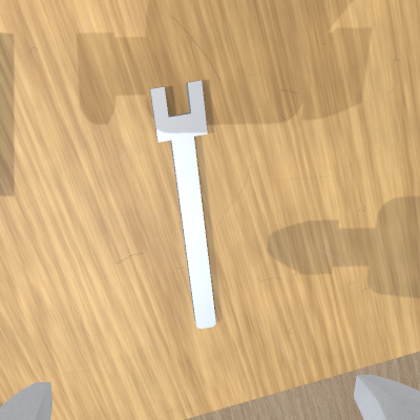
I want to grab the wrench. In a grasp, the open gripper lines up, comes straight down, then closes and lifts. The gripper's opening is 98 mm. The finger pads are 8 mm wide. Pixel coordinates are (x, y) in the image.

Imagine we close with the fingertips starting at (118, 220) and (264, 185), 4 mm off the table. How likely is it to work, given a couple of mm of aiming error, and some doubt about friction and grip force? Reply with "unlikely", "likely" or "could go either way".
likely
